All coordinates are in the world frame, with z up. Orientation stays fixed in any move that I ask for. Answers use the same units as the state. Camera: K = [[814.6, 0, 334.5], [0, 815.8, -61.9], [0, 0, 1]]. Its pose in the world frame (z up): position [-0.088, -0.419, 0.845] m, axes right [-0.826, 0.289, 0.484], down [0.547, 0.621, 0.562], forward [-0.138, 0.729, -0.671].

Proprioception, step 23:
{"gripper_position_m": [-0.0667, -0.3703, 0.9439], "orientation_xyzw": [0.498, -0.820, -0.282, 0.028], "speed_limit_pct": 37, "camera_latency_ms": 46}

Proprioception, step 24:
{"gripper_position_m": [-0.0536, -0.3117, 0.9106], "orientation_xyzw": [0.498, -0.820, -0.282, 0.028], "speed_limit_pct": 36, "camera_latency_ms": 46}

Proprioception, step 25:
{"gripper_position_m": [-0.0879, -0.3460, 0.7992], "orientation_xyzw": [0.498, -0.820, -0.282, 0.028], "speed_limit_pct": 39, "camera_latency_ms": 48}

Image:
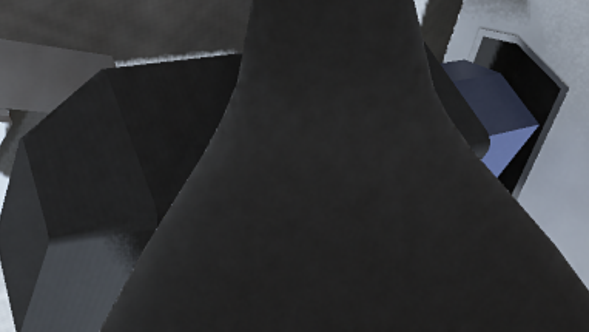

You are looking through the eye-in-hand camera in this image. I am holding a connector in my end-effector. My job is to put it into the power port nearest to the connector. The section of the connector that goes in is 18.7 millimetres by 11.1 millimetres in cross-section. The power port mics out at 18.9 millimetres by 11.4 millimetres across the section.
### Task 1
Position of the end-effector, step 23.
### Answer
[-0.0667, -0.3703, 0.9439]
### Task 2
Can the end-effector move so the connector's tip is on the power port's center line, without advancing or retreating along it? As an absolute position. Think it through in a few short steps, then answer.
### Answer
Now at [-0.0879, -0.3460, 0.7992]
Move by [-0.0012, -0.0020, 0.0000]
x: -0.0879 - 0.0012 = -0.0891
y: -0.3460 - 0.0020 = -0.3480
z: 0.7992 + 0.0000 = 0.7992
Answer: [-0.0891, -0.3480, 0.7992]
